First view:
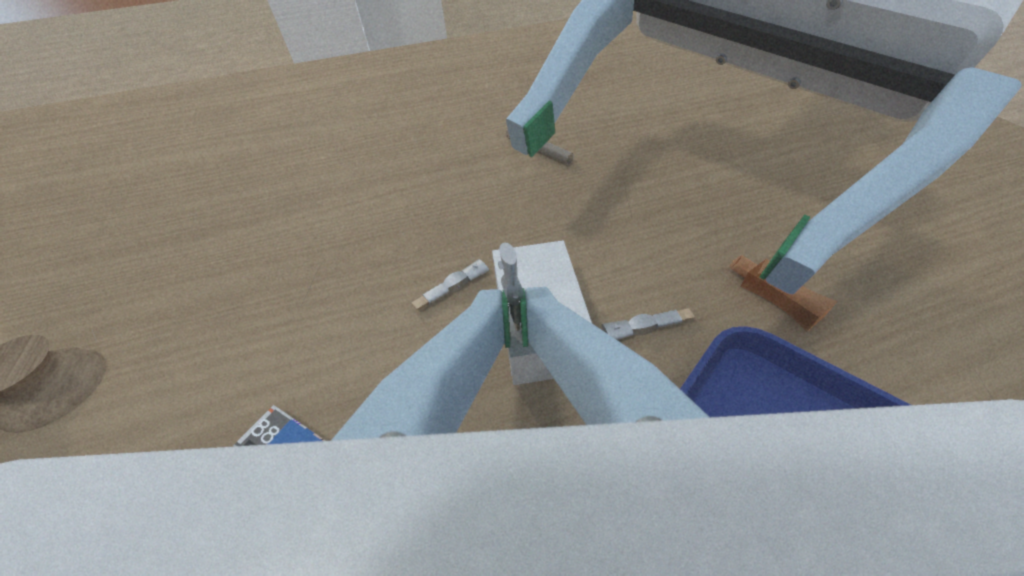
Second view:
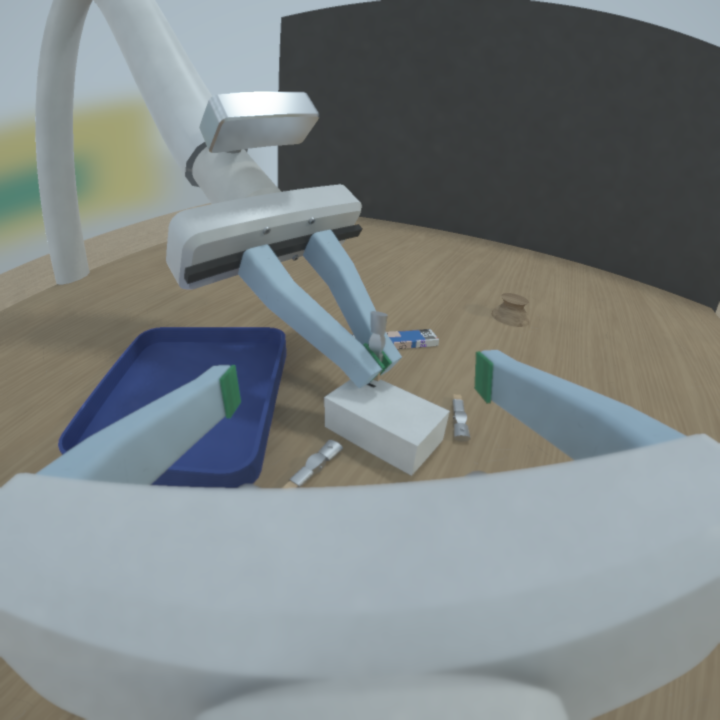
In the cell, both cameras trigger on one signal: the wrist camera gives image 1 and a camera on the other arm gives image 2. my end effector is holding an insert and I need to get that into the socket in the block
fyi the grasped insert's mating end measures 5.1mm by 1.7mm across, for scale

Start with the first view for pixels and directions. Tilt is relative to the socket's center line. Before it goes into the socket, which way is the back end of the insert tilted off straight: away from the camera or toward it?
The back end is tilted 2° toward the camera.

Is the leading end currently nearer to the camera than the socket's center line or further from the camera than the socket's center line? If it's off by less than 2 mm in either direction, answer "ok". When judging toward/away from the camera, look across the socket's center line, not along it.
ok

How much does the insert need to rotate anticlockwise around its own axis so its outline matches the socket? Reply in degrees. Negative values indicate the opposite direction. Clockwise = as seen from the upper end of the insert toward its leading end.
-9

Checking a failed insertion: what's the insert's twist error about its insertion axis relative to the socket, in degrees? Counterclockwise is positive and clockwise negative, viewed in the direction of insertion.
9°

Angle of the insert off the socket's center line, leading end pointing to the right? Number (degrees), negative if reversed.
+1

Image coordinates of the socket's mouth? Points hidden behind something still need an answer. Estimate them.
(526, 327)

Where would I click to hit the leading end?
(517, 325)

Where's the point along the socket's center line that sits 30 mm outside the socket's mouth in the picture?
(523, 275)

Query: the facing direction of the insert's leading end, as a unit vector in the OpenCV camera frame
[0.07, 0.62, 0.78]

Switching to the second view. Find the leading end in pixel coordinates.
(375, 379)

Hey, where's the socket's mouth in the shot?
(370, 385)

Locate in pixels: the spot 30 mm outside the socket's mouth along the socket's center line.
(374, 338)

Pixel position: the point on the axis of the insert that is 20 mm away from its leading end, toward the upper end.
(377, 348)

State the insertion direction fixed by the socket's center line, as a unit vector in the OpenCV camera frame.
[-0.04, 0.85, 0.53]

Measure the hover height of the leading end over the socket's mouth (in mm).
2

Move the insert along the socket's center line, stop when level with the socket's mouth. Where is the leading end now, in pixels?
(374, 382)

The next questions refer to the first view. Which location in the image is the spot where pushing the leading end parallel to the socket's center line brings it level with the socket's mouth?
(517, 328)

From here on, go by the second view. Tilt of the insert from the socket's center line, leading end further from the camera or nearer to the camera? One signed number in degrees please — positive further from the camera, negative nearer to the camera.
-2
